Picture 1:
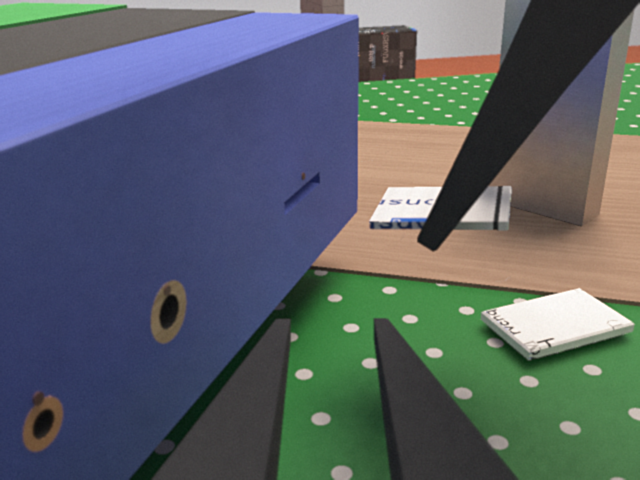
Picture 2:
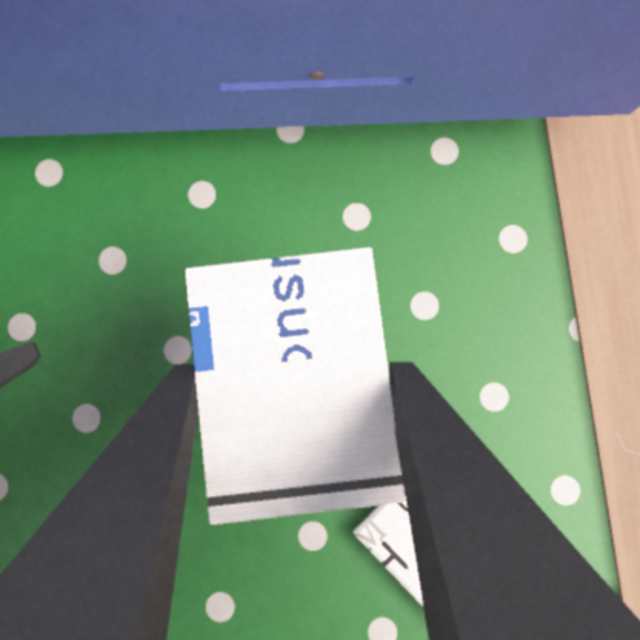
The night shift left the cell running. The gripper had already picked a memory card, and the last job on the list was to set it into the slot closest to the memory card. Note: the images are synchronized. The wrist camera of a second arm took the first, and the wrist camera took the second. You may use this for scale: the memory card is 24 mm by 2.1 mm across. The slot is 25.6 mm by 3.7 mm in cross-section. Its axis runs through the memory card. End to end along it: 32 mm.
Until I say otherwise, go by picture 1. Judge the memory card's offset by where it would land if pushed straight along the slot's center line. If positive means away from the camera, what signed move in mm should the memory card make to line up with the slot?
+5.6 mm

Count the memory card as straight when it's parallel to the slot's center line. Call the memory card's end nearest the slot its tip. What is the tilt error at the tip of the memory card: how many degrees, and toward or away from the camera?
2.2° toward the camera

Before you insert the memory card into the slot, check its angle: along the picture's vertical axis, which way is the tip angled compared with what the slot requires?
Down

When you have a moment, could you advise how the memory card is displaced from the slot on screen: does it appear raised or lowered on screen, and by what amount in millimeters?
Lowered, 1.5 mm
